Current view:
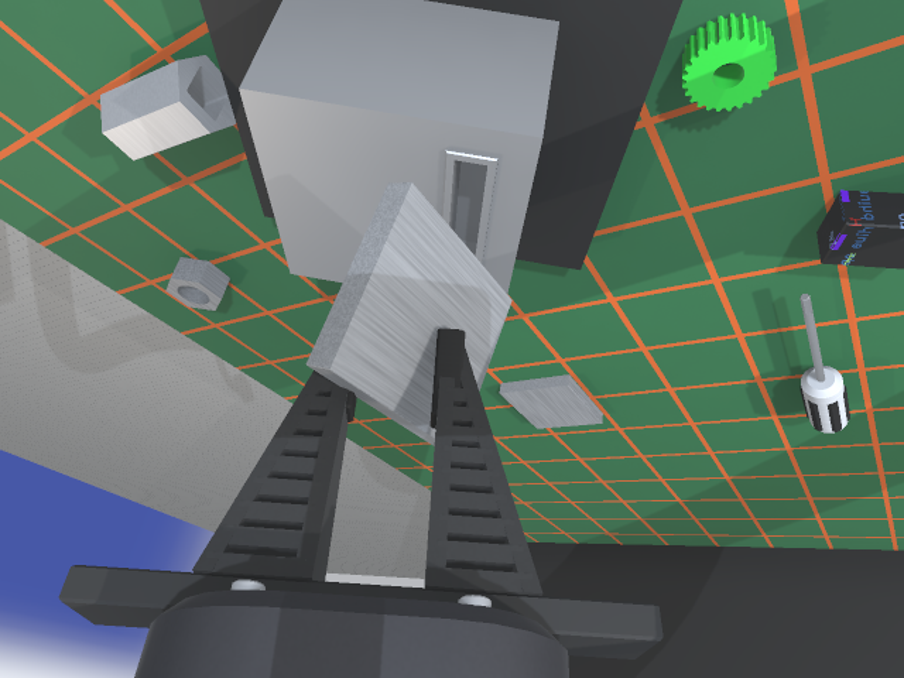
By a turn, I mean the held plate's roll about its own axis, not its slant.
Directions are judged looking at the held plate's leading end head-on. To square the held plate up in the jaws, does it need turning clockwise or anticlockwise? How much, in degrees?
34° anticlockwise
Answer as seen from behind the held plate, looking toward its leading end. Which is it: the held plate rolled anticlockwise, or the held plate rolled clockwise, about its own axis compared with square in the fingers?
anticlockwise
